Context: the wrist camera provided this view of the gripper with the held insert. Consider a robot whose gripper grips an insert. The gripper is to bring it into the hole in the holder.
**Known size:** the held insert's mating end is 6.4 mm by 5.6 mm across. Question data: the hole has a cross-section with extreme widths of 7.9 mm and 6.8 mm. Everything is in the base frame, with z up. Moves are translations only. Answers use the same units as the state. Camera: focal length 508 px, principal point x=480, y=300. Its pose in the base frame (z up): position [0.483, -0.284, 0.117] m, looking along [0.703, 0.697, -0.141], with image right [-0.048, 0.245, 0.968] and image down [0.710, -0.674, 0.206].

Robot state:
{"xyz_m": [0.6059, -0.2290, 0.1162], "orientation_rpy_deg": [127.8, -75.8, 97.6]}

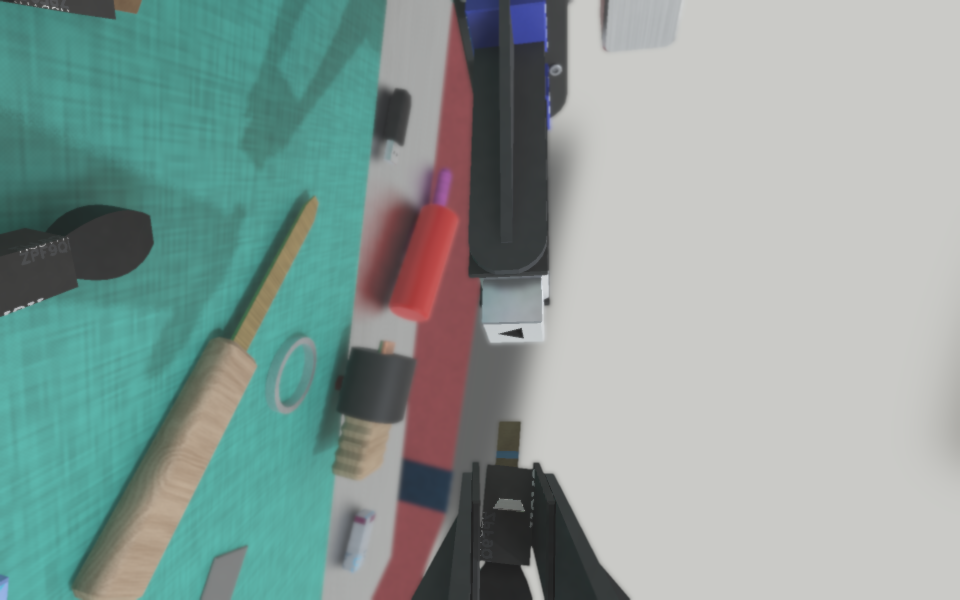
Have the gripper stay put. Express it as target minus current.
[0.0000, 0.0000, 0.0000]
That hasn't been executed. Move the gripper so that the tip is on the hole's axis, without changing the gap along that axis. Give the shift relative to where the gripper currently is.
[-0.0059, -0.0022, 0.0001]
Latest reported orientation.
[127.8, -75.8, 97.6]
